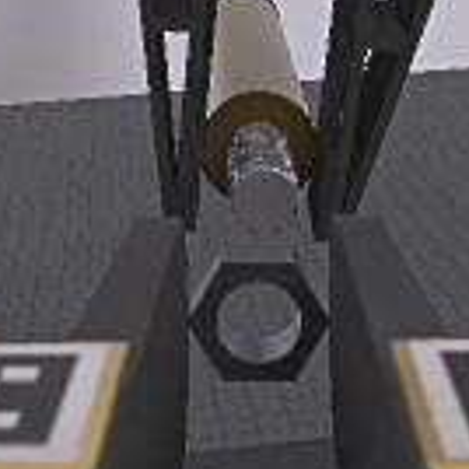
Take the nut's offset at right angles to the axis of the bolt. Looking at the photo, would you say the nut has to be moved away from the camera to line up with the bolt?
No

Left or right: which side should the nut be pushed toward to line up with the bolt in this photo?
right
